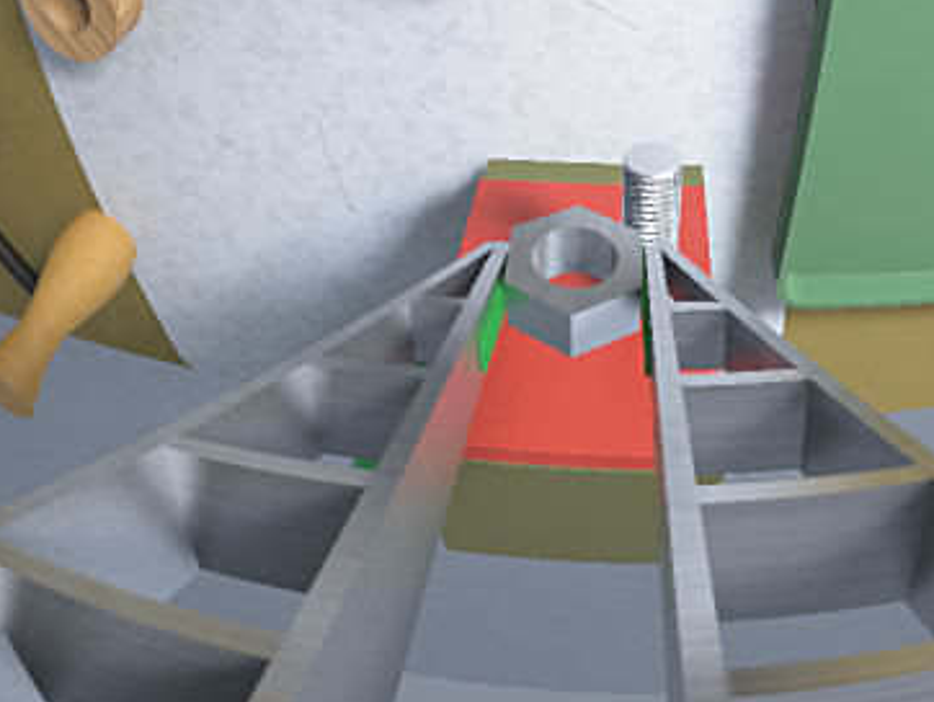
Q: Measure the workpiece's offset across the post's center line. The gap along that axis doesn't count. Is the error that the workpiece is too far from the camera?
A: No

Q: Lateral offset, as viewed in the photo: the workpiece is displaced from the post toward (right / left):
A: Left

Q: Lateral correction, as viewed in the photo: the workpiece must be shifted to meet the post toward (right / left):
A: Right

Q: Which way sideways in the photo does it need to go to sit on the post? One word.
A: right
